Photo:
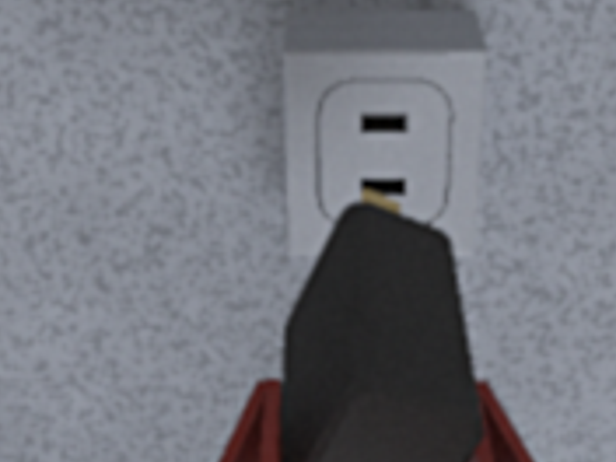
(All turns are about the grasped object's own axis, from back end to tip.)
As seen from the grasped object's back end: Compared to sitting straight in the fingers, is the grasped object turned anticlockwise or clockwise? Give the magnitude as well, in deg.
24° clockwise
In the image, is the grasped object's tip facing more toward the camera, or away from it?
away
